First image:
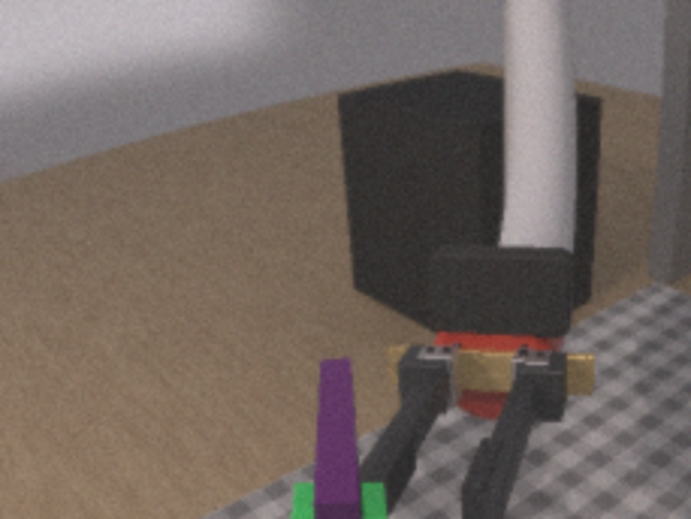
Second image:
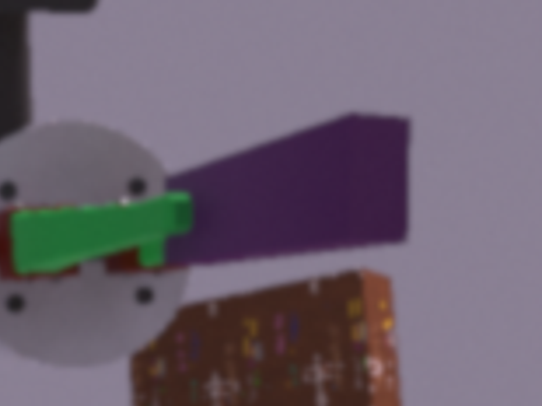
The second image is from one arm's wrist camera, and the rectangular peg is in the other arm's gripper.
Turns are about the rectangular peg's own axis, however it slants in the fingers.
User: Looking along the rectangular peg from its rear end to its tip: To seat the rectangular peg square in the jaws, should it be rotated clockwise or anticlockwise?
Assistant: clockwise

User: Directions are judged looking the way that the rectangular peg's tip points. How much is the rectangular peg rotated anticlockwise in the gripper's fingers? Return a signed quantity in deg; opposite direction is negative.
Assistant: 5

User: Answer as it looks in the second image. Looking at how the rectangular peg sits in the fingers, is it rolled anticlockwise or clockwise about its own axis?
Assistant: clockwise

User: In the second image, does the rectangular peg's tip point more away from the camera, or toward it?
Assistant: toward
